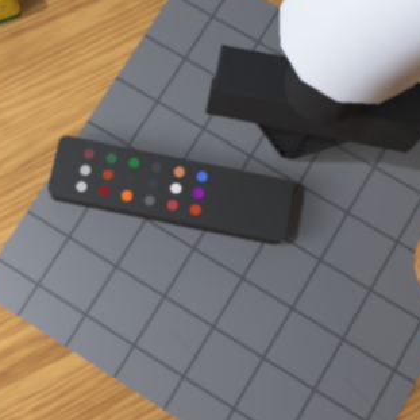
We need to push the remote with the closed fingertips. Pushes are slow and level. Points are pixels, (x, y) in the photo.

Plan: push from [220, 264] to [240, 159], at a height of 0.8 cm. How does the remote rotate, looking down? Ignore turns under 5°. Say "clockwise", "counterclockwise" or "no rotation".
counterclockwise
